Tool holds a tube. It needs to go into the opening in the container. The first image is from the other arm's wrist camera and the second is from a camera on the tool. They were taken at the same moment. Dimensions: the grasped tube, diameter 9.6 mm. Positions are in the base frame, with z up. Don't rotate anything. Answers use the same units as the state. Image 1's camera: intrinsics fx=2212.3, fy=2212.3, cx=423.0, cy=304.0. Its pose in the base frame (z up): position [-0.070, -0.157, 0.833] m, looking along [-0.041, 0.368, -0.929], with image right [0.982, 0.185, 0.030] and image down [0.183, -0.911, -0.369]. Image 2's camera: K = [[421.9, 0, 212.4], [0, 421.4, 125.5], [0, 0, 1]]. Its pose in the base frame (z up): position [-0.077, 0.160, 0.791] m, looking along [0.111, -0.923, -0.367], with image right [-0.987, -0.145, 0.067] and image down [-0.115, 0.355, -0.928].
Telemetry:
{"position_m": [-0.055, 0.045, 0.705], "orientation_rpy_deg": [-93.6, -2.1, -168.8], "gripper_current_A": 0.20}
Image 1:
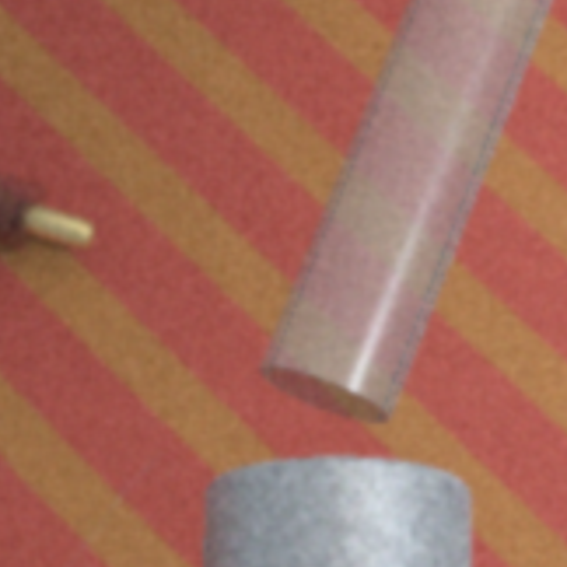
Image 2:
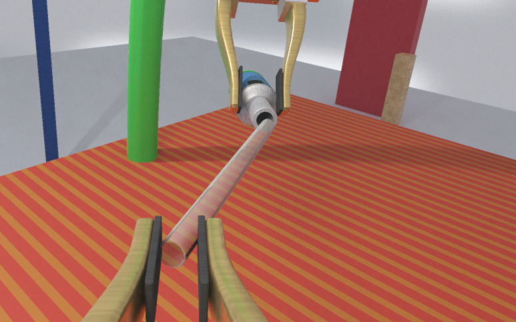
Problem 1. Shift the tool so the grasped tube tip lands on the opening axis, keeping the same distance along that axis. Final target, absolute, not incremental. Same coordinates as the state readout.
[-0.054, 0.045, 0.707]
